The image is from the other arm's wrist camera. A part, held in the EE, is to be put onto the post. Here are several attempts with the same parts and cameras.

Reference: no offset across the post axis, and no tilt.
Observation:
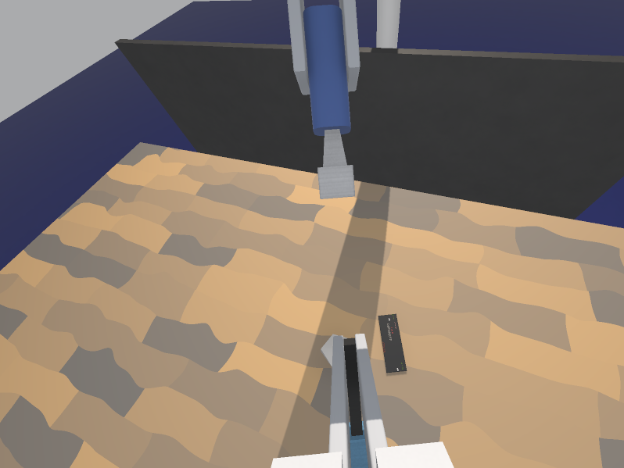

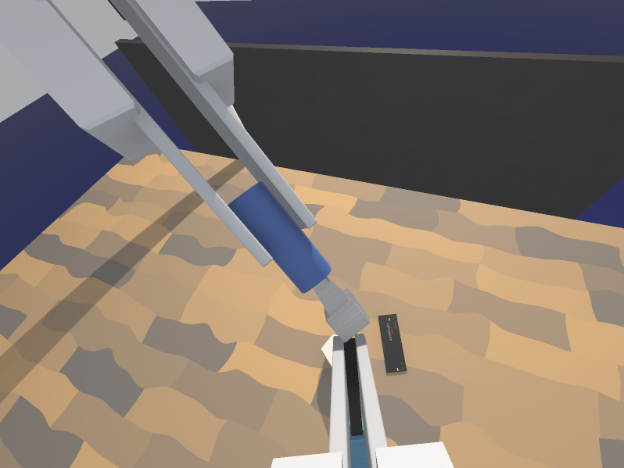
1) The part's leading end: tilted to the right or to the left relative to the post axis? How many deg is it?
32° right
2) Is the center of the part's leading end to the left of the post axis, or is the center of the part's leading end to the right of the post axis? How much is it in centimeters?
0.28 cm right
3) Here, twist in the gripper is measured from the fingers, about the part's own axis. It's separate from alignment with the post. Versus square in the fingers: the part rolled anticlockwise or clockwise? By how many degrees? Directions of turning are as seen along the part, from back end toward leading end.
16° clockwise
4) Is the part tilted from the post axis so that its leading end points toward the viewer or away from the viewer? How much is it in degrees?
9° away
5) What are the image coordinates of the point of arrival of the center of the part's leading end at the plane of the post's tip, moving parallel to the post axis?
(355, 340)
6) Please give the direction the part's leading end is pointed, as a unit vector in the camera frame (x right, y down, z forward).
[0.59, 0.78, 0.20]

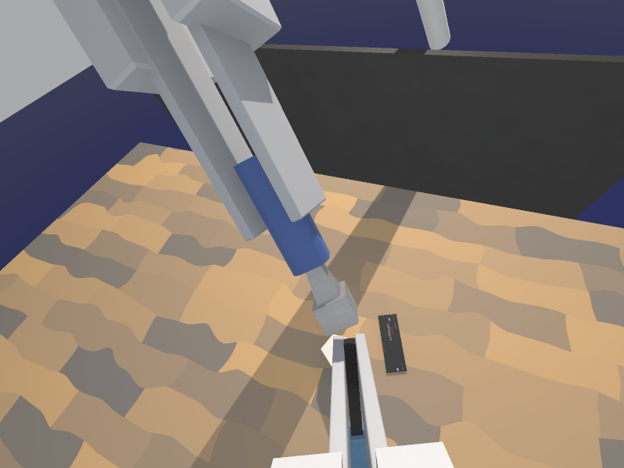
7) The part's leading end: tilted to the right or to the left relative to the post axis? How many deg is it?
21° right
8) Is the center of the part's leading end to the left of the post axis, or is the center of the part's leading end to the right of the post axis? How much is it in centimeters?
0.22 cm left
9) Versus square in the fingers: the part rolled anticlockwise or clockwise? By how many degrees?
20° anticlockwise
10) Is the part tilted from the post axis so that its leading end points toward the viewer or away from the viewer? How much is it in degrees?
7° away
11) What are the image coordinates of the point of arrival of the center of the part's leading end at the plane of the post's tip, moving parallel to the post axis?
(345, 351)
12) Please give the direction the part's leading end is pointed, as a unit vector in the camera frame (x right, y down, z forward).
[0.43, 0.88, 0.20]

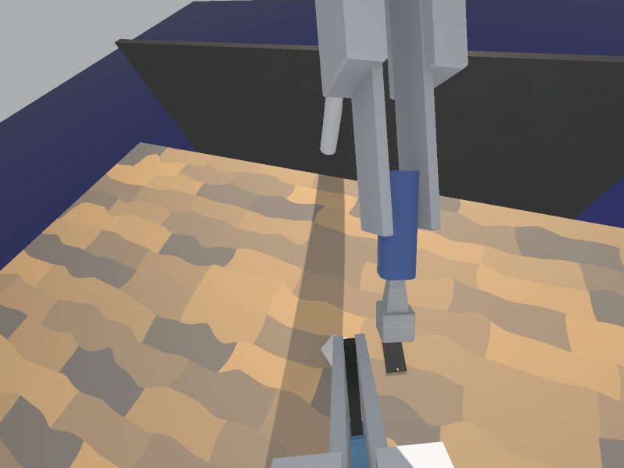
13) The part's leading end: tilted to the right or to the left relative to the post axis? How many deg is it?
5° left
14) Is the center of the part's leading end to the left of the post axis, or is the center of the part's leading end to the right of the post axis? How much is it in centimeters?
2.01 cm right
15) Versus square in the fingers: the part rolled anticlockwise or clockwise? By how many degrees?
13° clockwise
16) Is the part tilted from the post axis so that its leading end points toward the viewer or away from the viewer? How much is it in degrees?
2° away
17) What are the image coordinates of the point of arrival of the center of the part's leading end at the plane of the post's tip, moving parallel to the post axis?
(394, 335)
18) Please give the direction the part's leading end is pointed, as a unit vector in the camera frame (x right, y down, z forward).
[0.00, 0.99, 0.12]

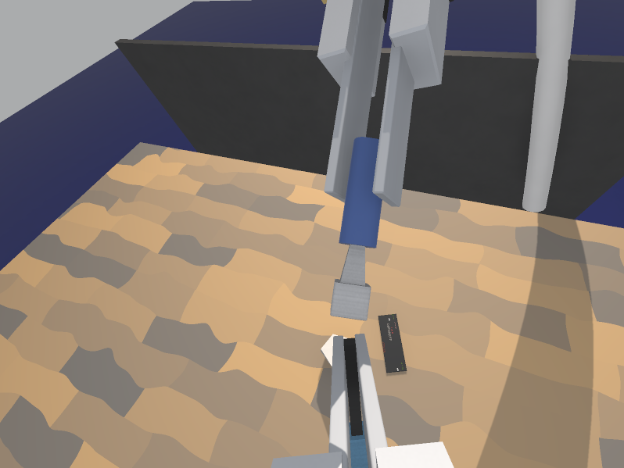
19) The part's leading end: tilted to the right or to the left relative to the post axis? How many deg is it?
13° left
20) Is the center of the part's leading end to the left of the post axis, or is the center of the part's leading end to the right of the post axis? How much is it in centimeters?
0.02 cm right
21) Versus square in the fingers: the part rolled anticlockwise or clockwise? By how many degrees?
30° anticlockwise
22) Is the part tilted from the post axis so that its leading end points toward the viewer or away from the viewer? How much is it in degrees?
13° toward
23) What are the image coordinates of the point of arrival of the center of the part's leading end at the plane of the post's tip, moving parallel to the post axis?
(351, 354)
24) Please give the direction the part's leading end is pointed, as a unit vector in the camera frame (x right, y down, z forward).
[-0.14, 0.98, -0.14]
